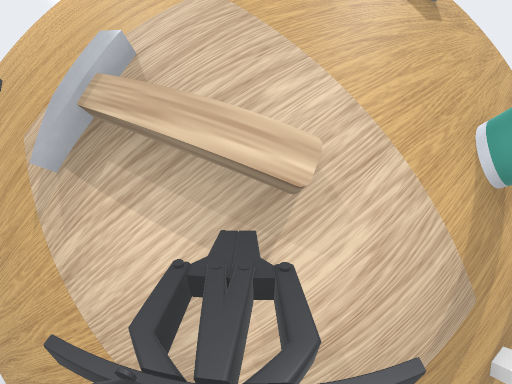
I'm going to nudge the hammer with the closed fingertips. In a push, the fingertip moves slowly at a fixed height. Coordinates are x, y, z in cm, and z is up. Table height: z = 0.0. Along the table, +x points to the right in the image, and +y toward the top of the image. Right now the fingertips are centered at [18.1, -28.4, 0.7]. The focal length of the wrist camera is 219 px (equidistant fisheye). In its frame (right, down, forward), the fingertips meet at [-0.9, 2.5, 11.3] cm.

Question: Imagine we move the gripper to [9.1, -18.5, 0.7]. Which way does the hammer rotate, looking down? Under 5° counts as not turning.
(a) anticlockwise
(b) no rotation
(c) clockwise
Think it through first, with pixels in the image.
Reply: The push goes from [238, 240] to [121, 93].
In the image, it goes mostly up.
The center of mass is at [90, 88]. Projected to the push's height, it's at [95, 92].
The push's line passes right of the center of mass.
Pushing up, right of the center of mass, turns it counterclockwise.
Answer: a

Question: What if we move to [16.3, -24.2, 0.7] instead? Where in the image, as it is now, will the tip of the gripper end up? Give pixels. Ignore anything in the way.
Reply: [206, 162]
